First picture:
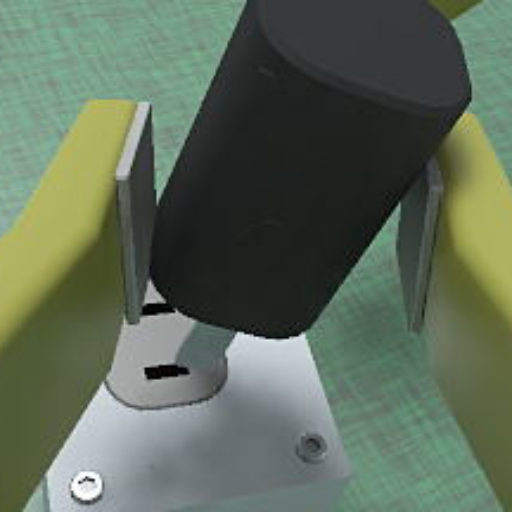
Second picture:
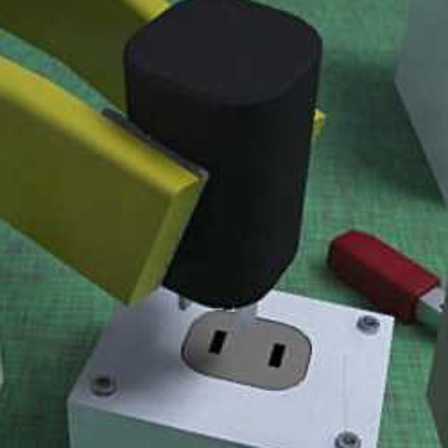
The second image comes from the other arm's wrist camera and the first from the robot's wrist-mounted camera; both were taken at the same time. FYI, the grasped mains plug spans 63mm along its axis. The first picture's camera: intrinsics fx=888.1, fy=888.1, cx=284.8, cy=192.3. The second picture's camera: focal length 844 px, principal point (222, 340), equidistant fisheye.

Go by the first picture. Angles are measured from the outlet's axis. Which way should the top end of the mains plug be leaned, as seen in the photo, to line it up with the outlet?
Left

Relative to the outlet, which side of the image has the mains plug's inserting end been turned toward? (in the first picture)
Left

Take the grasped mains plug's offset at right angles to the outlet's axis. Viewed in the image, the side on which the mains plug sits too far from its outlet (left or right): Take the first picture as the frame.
Right

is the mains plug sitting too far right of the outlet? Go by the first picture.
yes

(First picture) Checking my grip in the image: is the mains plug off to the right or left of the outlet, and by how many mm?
Right, 5.6 mm

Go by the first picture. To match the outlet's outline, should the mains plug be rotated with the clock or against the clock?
against

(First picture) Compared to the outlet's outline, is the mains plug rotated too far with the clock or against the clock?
with

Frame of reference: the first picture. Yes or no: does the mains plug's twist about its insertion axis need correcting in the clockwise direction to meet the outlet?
No

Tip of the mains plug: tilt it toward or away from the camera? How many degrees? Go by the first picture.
Away, 3°

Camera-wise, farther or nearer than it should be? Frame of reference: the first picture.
Nearer

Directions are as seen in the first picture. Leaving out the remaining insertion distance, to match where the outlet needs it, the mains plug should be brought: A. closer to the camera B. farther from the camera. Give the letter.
B

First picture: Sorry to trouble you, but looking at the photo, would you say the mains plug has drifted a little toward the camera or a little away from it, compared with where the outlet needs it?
toward
